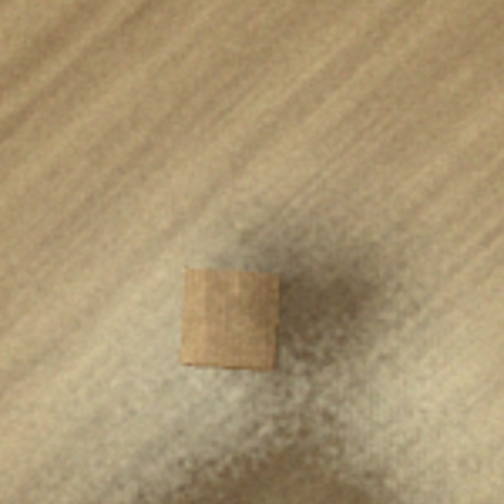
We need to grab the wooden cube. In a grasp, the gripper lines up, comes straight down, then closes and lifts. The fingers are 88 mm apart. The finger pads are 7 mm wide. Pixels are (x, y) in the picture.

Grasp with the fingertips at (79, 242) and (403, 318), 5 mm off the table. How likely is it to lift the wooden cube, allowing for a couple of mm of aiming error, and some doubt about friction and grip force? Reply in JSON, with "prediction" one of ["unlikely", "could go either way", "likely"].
{"prediction": "could go either way"}
